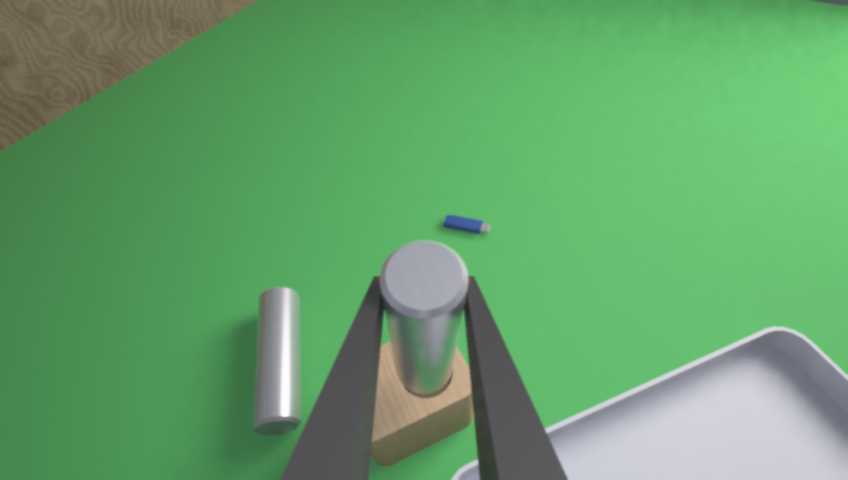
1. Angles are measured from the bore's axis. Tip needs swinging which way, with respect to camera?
Toward the camera.
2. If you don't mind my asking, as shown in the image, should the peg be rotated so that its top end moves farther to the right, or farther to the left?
Its top end should move 3° farther to the left.
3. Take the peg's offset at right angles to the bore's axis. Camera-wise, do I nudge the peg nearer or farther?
farther
